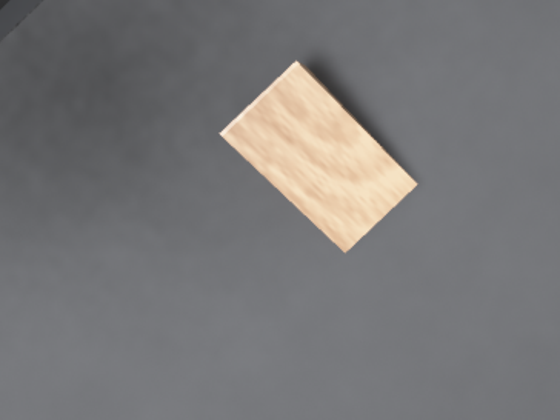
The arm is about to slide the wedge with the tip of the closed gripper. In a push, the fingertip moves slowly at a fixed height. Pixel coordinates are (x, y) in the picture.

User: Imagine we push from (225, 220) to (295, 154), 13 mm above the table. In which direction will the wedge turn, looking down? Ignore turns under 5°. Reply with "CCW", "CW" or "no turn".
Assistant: no turn
